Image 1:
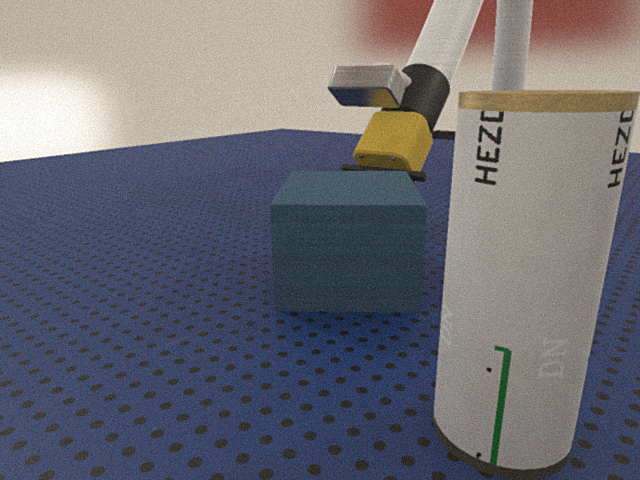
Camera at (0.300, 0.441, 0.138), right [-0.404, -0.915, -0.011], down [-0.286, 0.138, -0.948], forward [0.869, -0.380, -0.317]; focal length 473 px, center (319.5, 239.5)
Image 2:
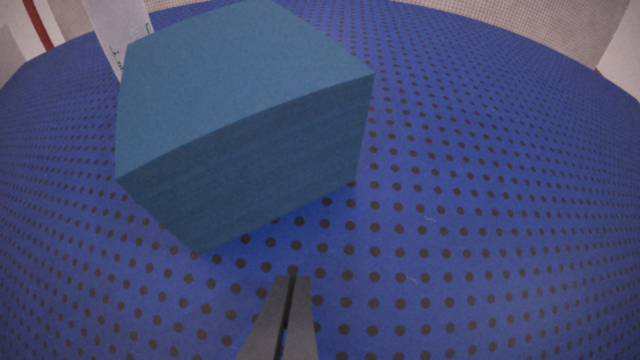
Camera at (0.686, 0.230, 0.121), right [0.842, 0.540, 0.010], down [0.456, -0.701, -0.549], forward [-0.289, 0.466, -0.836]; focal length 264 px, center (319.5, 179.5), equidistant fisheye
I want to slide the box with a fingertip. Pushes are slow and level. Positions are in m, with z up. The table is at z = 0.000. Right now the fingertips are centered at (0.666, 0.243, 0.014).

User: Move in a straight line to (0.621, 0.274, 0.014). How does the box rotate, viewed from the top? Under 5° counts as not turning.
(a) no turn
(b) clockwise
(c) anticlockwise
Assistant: a

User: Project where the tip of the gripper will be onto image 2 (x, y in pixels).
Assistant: (255, 177)

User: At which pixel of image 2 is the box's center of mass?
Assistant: (228, 103)

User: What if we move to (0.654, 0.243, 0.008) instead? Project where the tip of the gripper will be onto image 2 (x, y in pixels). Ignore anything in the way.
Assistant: (272, 267)
